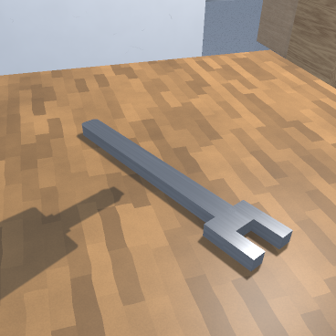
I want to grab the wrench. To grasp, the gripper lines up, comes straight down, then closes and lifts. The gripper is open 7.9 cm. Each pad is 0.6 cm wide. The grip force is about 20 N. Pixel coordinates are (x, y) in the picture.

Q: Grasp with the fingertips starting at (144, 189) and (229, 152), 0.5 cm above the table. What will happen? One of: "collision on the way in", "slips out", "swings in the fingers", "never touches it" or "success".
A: success
